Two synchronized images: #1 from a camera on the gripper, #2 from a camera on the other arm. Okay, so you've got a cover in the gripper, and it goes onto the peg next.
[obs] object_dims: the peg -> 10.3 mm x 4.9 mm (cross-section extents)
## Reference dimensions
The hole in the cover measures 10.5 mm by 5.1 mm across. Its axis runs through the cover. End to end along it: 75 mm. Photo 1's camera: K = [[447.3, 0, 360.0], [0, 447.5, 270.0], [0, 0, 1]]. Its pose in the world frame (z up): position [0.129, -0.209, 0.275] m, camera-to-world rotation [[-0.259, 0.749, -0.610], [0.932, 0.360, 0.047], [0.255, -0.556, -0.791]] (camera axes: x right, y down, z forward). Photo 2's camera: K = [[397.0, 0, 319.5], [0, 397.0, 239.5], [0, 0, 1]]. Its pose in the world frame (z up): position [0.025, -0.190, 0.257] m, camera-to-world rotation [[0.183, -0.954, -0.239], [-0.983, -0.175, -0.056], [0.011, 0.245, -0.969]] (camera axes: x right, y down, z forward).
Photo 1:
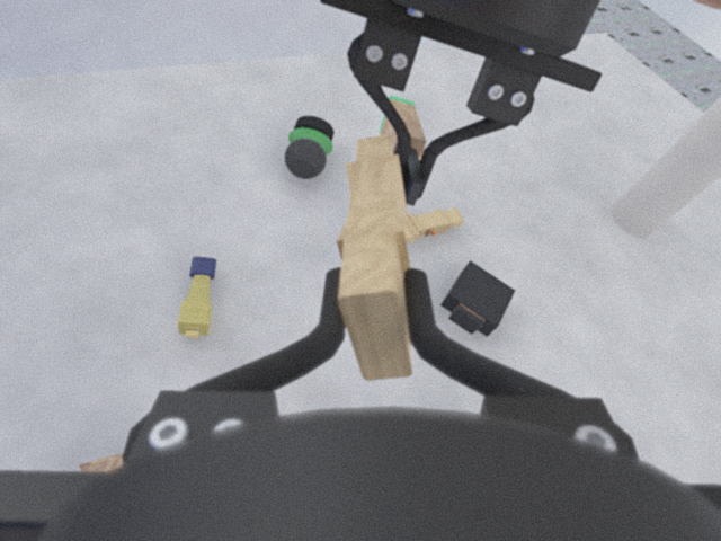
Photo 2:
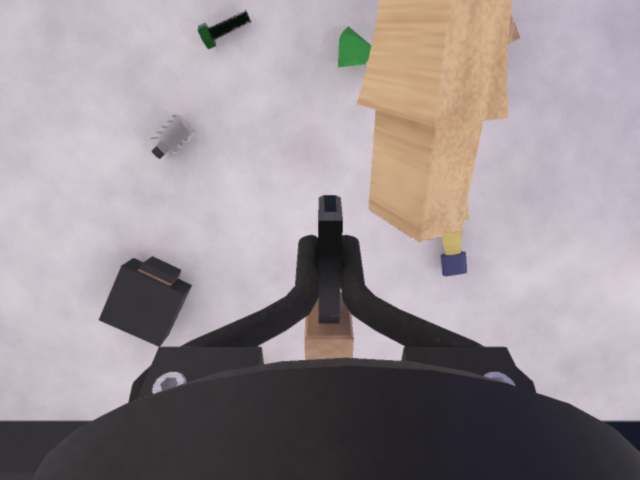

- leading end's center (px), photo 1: (377, 159)
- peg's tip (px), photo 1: (413, 193)
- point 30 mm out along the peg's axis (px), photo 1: (423, 241)
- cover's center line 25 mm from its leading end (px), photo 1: (377, 200)
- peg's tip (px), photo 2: (330, 203)
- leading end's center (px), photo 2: (412, 219)
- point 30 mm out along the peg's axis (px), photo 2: (332, 41)
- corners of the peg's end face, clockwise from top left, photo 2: (324, 194), (335, 194), (336, 212), (324, 212)
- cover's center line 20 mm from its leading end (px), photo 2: (427, 108)
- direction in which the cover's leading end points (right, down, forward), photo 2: [-0.01, 0.88, 0.47]
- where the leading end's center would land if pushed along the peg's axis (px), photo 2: (411, 223)
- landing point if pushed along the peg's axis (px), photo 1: (377, 158)
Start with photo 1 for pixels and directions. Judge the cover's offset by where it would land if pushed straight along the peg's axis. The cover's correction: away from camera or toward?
Away from the camera.
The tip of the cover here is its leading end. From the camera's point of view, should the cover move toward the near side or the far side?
Toward the far side.
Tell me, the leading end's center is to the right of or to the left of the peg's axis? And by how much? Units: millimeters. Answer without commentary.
left, 10 mm
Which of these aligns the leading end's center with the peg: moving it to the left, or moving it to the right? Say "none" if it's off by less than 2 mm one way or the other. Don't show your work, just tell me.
right
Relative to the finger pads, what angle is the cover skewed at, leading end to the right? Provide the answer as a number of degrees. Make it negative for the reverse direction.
+1
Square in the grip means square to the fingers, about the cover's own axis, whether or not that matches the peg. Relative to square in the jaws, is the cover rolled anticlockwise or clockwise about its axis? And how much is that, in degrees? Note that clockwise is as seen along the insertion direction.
anticlockwise, 11°
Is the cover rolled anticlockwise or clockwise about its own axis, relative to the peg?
anticlockwise
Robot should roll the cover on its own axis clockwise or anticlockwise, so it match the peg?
clockwise
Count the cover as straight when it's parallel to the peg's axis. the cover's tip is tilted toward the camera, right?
yes
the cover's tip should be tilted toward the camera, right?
no
